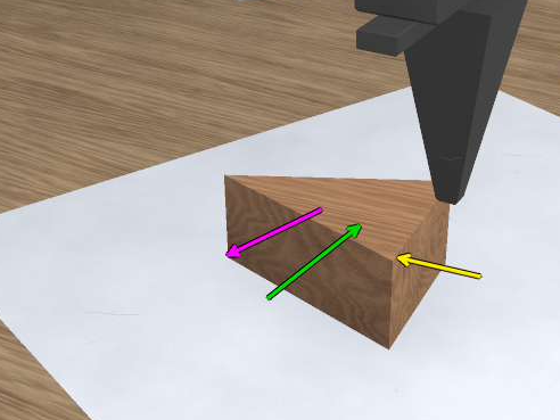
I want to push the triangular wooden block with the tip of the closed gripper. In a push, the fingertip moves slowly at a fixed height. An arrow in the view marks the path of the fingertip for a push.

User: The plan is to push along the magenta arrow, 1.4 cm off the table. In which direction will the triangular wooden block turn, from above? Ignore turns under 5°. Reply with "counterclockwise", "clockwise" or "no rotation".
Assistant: counterclockwise
